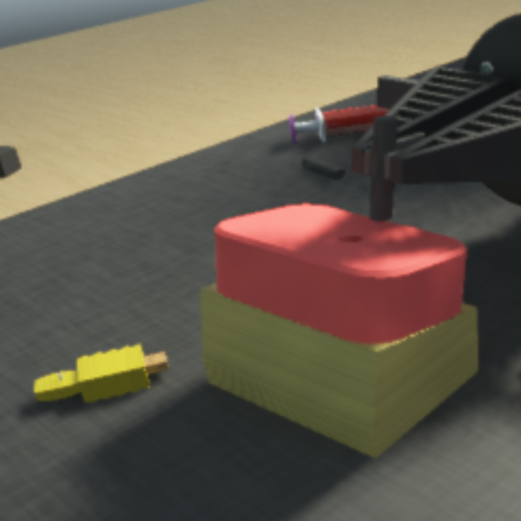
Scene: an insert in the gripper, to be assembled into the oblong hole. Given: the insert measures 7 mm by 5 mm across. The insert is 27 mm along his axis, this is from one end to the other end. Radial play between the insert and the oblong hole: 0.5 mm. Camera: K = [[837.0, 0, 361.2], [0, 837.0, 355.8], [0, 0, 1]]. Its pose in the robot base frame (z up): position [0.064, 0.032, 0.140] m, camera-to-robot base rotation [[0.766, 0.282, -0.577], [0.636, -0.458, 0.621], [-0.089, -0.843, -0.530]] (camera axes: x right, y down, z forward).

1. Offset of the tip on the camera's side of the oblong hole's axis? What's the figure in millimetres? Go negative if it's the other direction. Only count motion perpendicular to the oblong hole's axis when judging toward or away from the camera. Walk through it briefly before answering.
Tip at x=380, y=218, oblong hole at x=352, y=238
Gap along the axis ≈ 5.6 mm
Pushed straight in, it lands at x=379, y=238
Its miss has a component of 1.4 px further from the camera
Scale that way ≈ 0.98 px/mm
Offset = 1.4 / 0.98 = 1.4 mm
Final answer: -1.4

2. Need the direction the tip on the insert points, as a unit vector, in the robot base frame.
[-0.04, -0.15, -0.99]

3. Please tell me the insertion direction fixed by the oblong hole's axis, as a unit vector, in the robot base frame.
[0.00, -0.20, -0.98]

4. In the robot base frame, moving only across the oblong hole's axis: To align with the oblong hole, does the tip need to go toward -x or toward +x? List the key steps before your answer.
Move to the right ≈ -7.6 mm, along [0.78, 0.62, -0.12]
Move further from the camera ≈ -1.4 mm, along [-0.63, 0.76, -0.15]
x: -7.6 × 0.78 + -1.4 × -0.63 = -5.0 mm
Final answer: -x

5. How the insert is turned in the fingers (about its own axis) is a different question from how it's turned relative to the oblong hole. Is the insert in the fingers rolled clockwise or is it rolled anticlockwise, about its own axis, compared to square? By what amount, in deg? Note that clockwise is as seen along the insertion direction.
Unclear from this view: probably between 14 deg clockwise and 26 deg anticlockwise. A closer look or another angle would help.
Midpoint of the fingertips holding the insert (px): x=376, y=165
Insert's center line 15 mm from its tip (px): x=383, y=164
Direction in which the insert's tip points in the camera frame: [-0.04, 0.89, 0.45]
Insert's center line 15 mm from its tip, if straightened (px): x=383, y=163
